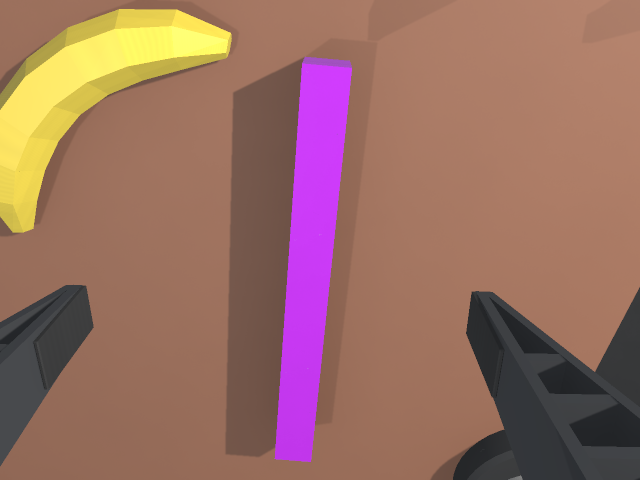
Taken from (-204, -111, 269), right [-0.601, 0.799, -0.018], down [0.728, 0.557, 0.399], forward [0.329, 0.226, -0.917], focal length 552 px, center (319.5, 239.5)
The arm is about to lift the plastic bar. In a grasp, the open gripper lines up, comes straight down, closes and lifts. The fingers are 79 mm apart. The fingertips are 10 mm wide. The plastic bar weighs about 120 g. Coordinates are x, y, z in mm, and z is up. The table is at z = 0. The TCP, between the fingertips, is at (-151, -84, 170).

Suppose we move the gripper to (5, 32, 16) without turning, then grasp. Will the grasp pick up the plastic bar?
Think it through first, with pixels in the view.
Open fingertips: (244, 455) and (375, 457)
Their height above the table: 16 mm
Way in: clear.
Between the pads: nothing. They close 5 mm to the side of it.
Answer: No.

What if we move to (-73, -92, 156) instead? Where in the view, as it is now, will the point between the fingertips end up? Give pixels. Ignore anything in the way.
(95, 462)

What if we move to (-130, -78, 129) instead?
(266, 298)

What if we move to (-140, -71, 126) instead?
(307, 283)

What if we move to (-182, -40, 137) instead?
(496, 252)

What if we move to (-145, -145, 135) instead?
(73, 119)

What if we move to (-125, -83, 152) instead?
(229, 347)

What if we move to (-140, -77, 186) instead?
(267, 411)

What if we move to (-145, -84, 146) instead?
(272, 278)
